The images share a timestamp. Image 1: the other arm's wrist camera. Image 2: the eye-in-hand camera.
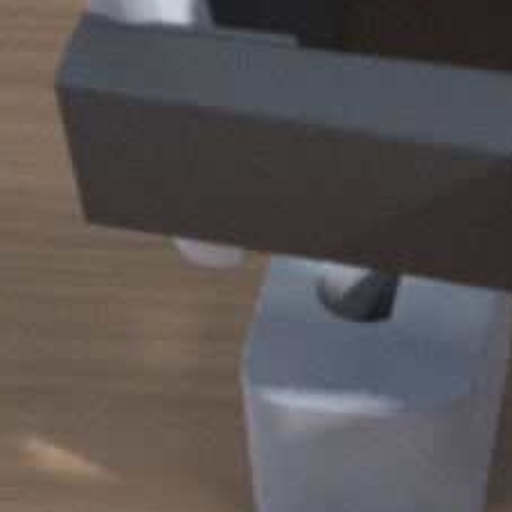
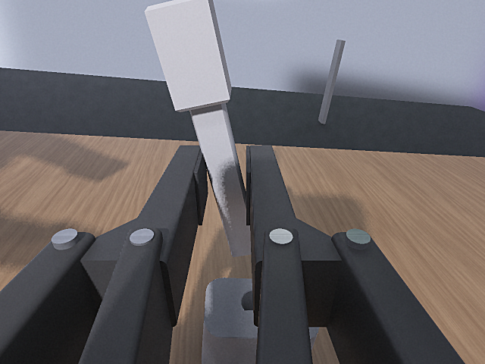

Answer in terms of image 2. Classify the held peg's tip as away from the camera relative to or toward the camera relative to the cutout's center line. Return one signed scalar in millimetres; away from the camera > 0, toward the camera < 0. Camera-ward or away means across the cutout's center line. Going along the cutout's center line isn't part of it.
+13.9
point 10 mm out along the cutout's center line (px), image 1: (364, 222)
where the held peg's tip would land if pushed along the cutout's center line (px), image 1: (232, 304)
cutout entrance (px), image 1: (368, 284)
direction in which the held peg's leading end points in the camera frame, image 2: [0.20, 0.86, 0.47]
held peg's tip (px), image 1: (223, 220)
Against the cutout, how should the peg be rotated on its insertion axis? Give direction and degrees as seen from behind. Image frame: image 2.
Anticlockwise 3°
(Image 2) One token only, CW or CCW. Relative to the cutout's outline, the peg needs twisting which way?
CCW
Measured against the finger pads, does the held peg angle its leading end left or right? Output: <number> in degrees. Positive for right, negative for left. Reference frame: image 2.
+11
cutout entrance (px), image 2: (256, 302)
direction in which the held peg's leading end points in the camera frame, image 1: [0.06, 0.50, 0.86]
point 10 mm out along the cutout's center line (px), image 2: (259, 284)
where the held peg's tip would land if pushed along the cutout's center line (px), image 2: (241, 272)
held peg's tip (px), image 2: (244, 249)
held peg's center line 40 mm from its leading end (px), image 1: (155, 13)
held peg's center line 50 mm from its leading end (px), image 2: (215, 138)
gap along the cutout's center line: 13.2 mm
